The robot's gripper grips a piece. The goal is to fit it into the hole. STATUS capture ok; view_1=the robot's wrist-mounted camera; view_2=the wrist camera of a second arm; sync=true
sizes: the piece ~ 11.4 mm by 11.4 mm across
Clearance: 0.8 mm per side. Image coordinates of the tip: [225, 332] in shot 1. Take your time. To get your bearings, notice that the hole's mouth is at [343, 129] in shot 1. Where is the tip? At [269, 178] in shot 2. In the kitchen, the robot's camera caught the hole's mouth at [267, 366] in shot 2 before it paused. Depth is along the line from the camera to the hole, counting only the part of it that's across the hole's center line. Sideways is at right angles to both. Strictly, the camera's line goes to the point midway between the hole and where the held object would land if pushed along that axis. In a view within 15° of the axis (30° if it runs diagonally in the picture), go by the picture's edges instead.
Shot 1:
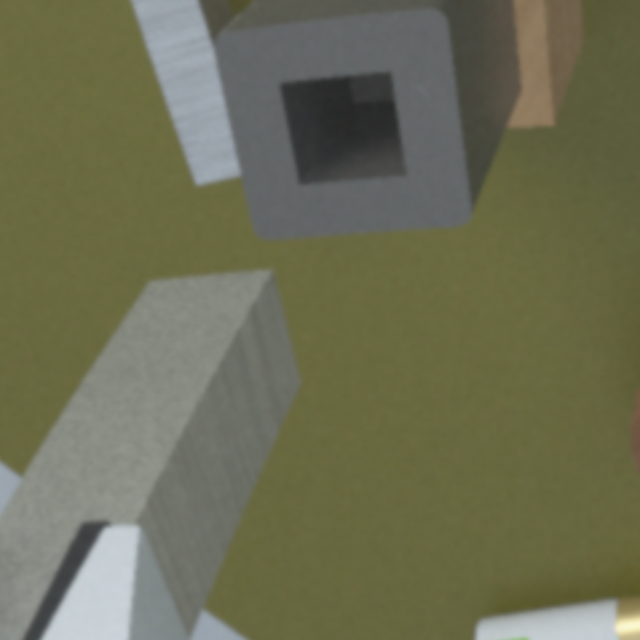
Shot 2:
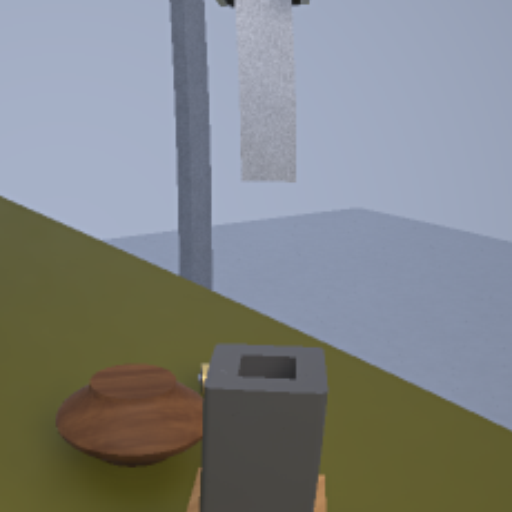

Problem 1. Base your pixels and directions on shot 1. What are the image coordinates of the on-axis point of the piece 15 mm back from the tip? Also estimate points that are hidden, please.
[167, 438]
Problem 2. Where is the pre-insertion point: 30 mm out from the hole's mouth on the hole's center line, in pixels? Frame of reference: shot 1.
[261, 259]
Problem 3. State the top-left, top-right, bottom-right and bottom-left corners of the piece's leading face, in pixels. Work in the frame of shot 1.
[150, 281], [273, 269], [301, 382], [183, 390]
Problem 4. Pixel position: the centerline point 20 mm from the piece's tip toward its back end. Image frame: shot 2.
[267, 83]
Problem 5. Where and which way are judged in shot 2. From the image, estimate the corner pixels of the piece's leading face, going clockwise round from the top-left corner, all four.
[244, 174], [295, 175], [296, 182], [241, 181]
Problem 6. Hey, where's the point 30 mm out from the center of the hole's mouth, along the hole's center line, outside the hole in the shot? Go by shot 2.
[271, 236]
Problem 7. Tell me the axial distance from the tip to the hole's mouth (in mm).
42.4 mm
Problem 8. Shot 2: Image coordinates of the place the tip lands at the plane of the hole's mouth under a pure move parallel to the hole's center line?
[265, 365]
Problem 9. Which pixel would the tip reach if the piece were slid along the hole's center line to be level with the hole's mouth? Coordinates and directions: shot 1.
[348, 130]
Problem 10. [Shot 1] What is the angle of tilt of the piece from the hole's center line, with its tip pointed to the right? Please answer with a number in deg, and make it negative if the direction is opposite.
0.1
